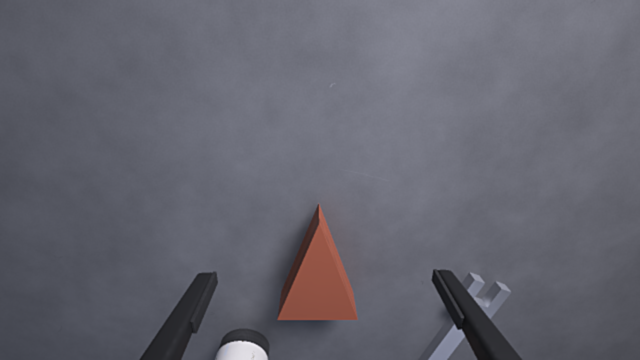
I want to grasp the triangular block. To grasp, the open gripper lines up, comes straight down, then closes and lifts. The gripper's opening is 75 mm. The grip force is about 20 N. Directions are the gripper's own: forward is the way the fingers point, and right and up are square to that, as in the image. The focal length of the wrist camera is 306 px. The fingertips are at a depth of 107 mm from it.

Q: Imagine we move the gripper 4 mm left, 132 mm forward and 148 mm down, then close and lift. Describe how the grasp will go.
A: The fingers miss it, and close on air.

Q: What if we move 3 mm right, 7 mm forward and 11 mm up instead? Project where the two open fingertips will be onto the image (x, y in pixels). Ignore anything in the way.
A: (228, 238) and (438, 236)

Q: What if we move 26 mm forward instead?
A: (235, 236) and (410, 235)

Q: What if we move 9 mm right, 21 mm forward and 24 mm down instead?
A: (257, 289) and (426, 287)

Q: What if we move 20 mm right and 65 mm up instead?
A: (261, 80) and (536, 80)

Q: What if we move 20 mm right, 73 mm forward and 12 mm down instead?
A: (290, 209) and (418, 208)

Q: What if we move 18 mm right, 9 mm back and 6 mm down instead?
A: (266, 308) and (492, 305)

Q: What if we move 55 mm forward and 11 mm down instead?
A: (250, 224) and (392, 223)
